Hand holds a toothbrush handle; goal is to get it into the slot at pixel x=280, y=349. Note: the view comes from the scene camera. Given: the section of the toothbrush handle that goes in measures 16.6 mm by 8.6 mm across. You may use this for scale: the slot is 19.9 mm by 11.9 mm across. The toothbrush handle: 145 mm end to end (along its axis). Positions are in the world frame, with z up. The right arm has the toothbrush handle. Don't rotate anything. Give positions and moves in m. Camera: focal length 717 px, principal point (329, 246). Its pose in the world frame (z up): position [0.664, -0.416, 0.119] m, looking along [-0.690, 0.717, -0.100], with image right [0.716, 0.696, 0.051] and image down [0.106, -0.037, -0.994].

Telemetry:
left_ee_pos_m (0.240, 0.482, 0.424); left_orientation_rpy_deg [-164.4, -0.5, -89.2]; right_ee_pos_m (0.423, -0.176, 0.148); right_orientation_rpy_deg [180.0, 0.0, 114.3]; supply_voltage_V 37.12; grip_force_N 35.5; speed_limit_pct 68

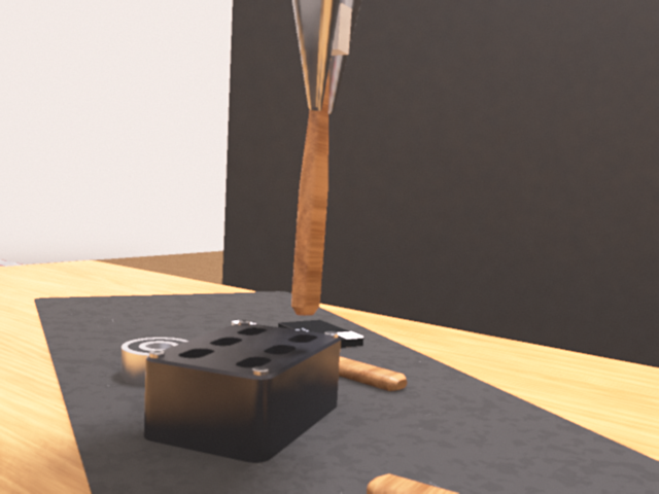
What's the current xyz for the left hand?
(0.240, 0.482, 0.424)
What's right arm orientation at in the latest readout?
[180.0, 0.0, 114.3]
